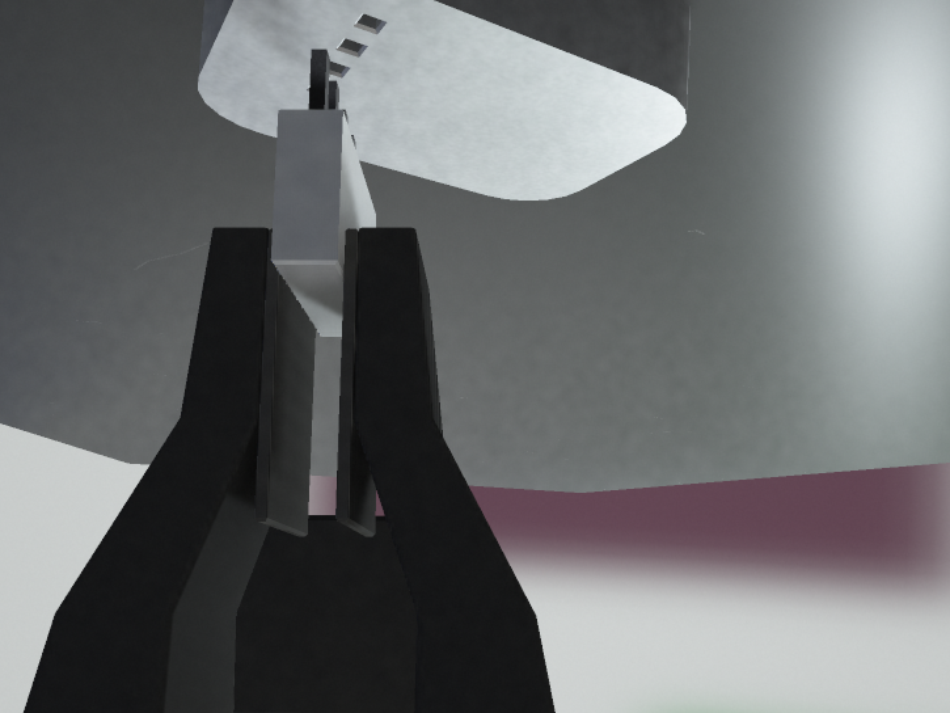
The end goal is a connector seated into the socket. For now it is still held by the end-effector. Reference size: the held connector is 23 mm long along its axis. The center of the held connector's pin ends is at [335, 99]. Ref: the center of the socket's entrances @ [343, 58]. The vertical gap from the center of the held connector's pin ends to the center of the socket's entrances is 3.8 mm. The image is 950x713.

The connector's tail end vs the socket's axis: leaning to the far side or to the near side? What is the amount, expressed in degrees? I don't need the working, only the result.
6.1° to the near side
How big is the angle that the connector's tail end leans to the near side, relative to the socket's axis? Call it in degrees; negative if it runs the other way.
6.1
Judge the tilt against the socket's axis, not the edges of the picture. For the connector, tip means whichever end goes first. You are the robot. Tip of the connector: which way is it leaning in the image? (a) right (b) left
b
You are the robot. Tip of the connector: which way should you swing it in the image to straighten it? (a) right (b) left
a
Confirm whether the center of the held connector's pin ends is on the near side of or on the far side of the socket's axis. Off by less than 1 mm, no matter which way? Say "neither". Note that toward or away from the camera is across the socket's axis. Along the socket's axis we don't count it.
Far side
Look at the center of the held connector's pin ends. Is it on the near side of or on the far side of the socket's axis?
Far side
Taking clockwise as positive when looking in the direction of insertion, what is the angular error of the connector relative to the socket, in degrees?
-30.5°
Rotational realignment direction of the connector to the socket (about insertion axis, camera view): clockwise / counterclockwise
clockwise
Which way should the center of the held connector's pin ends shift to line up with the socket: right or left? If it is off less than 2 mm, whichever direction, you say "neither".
neither
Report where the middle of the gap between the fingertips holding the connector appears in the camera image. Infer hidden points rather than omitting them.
[330, 262]
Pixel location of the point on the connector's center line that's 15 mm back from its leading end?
[330, 231]
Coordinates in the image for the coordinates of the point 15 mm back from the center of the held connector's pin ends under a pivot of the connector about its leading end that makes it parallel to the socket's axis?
[326, 236]
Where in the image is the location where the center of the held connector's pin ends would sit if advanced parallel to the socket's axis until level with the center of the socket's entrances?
[337, 65]
